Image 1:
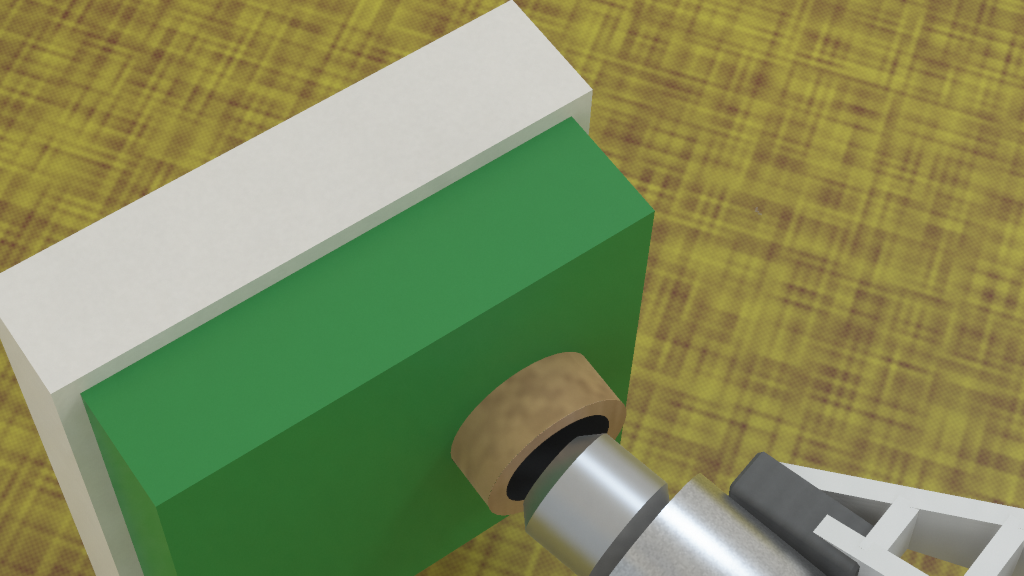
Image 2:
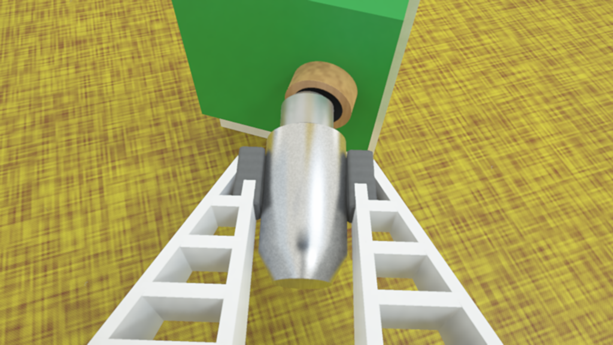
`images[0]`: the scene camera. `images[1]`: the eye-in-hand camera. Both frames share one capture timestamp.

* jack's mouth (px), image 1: x=557, y=458
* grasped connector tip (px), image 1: x=551, y=470
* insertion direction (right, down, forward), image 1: [-0.58, -0.70, 0.41]
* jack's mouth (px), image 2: x=317, y=106
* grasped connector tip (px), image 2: x=307, y=102
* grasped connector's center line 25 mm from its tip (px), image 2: x=305, y=179
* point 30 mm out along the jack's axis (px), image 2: x=287, y=187
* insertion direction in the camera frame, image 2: [0.29, -0.80, 0.52]
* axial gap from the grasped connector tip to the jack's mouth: 2.2 mm
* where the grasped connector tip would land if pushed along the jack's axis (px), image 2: x=309, y=96
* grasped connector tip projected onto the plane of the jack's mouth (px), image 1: x=541, y=457

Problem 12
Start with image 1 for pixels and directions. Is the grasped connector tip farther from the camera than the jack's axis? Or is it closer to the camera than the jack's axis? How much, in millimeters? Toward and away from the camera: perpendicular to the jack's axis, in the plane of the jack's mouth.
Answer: 3.9 mm closer

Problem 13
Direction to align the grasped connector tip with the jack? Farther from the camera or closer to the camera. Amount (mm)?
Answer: 3.9 mm farther

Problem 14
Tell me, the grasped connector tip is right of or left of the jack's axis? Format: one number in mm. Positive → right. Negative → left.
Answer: -1.5

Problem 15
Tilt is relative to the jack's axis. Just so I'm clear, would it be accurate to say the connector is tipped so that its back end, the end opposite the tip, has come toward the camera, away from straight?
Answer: No

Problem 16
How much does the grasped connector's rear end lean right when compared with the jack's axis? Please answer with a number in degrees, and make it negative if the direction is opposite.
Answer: 12

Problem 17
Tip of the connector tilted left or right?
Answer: Left

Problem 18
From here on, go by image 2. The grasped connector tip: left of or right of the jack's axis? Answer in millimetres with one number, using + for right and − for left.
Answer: -3.3

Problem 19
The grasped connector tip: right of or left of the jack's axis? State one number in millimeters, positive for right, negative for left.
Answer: -3.3
